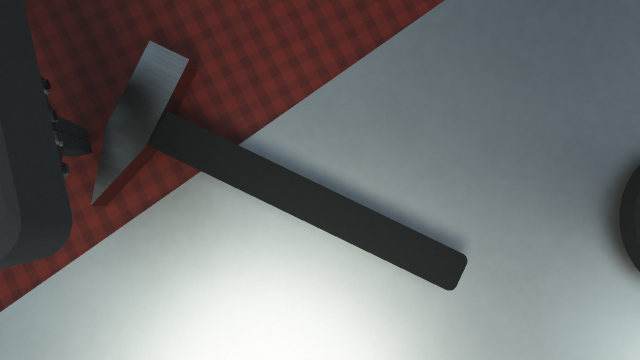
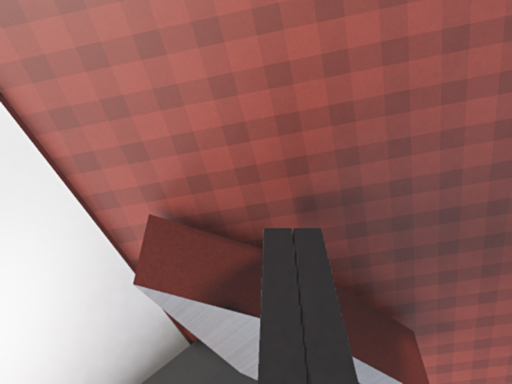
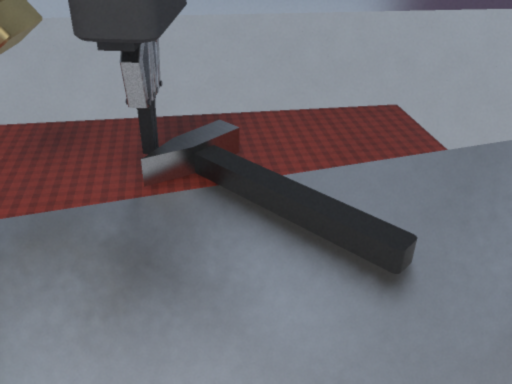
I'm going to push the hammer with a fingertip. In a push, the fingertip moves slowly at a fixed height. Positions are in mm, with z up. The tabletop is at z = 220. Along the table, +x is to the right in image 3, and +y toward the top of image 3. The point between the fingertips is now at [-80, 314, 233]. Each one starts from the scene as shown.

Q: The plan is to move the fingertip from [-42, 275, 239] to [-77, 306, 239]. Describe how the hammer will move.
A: It slides, and turns clockwise by about 30° (seen from above).

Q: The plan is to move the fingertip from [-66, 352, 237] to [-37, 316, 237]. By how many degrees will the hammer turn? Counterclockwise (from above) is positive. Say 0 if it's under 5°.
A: 0

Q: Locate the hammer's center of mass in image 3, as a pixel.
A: [207, 154]
